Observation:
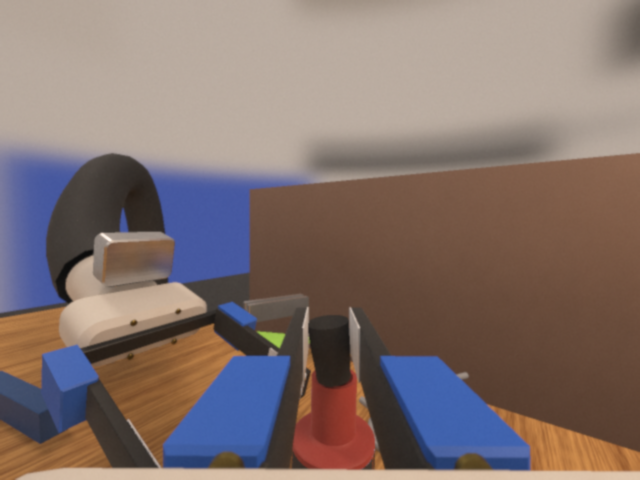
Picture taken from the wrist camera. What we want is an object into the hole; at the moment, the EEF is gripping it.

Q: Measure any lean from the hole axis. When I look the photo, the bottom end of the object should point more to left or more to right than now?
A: left
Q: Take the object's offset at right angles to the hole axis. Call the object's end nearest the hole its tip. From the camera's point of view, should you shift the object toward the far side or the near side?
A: The far side
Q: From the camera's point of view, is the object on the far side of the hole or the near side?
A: The near side
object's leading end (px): [333, 377]
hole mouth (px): [334, 375]
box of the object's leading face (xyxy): [316, 368, 350, 386]
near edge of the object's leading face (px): [333, 386]
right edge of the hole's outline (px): [353, 376]
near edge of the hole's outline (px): [333, 386]
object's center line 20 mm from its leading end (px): [329, 341]
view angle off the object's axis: 61.6 degrees
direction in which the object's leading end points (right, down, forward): [0.11, 0.99, 0.04]
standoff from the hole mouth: 5 mm
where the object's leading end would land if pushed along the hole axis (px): [333, 386]
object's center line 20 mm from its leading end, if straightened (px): [334, 341]
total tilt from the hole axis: 7.1 degrees
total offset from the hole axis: 11 mm
